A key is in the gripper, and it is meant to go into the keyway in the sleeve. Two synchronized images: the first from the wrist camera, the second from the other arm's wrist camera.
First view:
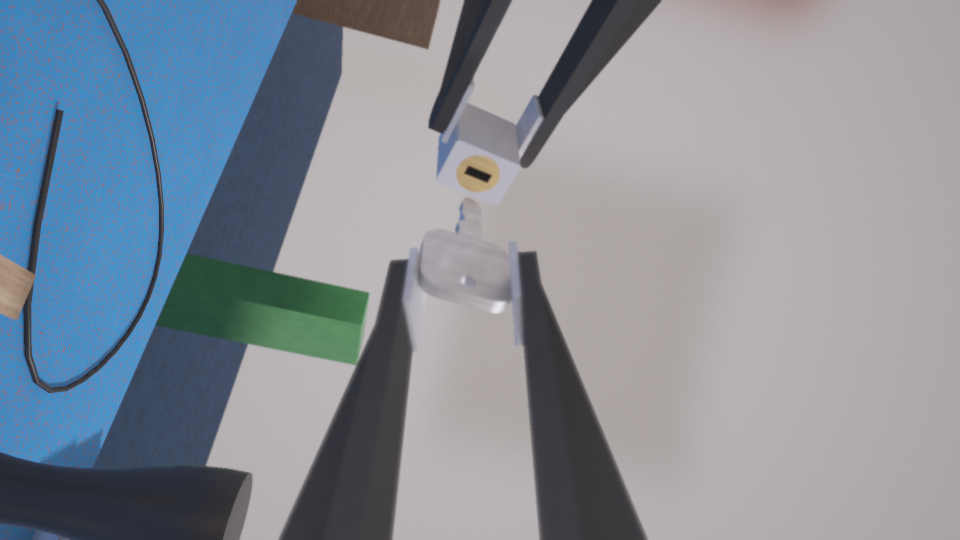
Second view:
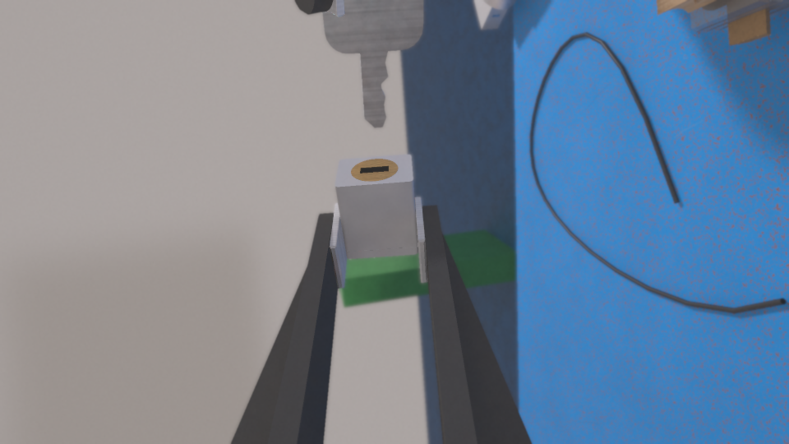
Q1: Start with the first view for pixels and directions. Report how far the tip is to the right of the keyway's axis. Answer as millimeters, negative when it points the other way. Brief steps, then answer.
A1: Tip at [467, 201], keyway at [478, 174]
Gap along the axis ≈ 12.2 mm
Pushed straight in, it lands at [467, 178]
Its miss has a component of 10.3 px left
Scale that way ≈ 3.25 px/mm
Offset = 10.3 / 3.25 = 3.2 mm
Answer: -3.2

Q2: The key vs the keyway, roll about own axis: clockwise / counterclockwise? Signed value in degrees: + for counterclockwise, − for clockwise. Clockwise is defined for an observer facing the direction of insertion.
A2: 7

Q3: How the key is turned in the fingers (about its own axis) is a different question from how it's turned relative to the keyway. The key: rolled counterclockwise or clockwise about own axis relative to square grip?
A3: Clockwise

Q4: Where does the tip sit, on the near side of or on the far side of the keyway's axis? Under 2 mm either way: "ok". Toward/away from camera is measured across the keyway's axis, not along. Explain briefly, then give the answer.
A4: The first view: tip at [467, 201], keyway at [478, 174]
The second view: tip at [378, 125], keyway at [374, 169]
Let g be the gap along the axis, d the offset away from the first view's camera, and s the offset to the right in the first view
s ≈ -3.2 mm
In the first view it looks 7.9 mm out along the axis: 0.56 g + 0.83 d + 0.01 s = 7.9
In the second view it looks 11.9 mm out along the axis: 0.89 g + 0.43 d - 0.17 s = 11.9
Solving: g = 12.1 mm, d = 1.4 mm
Answer: ok

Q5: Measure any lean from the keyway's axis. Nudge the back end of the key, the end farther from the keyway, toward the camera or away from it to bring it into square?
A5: Away from it

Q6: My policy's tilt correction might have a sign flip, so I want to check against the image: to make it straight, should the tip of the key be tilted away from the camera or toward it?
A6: The tip should be tilted toward the camera.
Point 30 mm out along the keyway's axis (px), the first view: [479, 237]
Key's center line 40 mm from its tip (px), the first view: [465, 286]
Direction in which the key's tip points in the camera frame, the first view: [0.00, -0.60, 0.80]
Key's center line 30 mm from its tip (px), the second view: [373, 12]
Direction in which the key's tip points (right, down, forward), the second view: [0.02, 0.78, 0.63]
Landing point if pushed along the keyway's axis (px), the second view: [382, 164]

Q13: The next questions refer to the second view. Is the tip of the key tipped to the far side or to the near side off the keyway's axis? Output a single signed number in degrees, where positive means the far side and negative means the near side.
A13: 5
